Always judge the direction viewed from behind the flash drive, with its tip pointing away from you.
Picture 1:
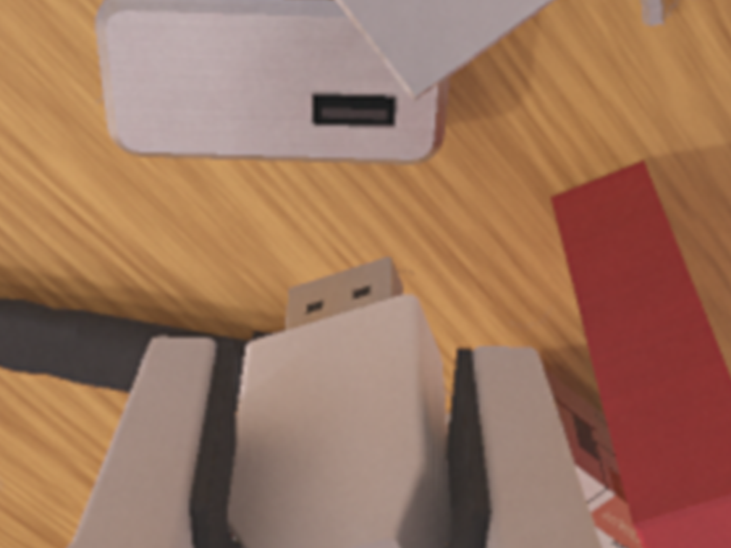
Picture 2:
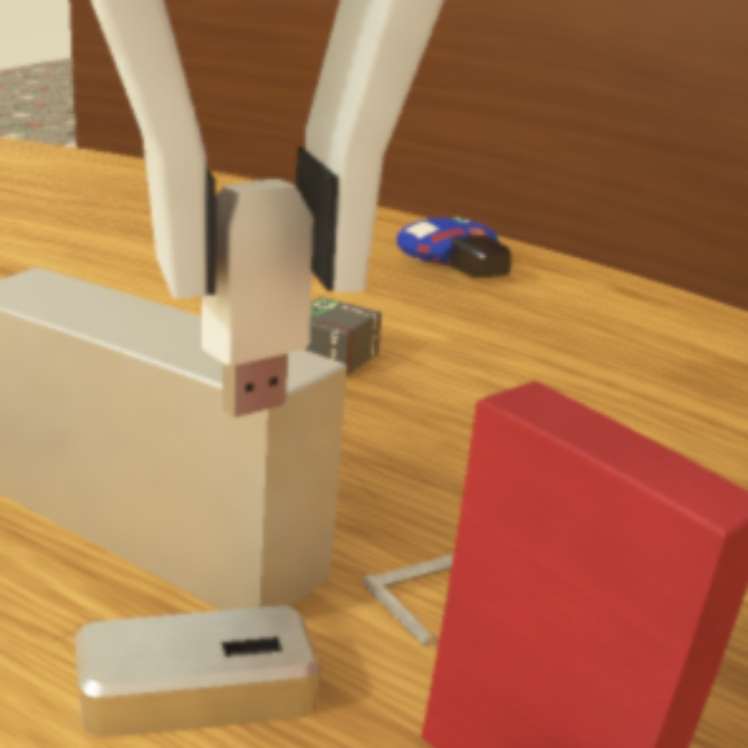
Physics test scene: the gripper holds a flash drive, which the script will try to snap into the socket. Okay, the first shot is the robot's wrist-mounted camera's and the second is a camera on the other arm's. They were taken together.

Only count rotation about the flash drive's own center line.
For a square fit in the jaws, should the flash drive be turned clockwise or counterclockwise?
clockwise
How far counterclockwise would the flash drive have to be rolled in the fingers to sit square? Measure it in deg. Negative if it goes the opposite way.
-22
